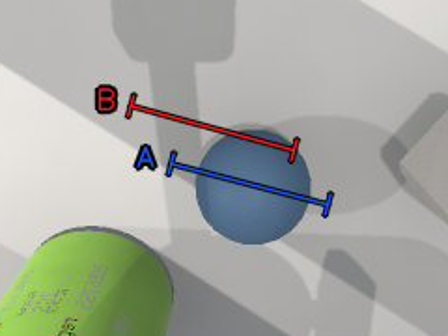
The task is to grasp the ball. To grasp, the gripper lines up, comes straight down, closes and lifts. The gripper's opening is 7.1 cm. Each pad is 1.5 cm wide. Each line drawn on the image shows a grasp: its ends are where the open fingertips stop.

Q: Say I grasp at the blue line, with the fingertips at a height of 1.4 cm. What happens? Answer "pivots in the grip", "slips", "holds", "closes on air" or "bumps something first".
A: holds
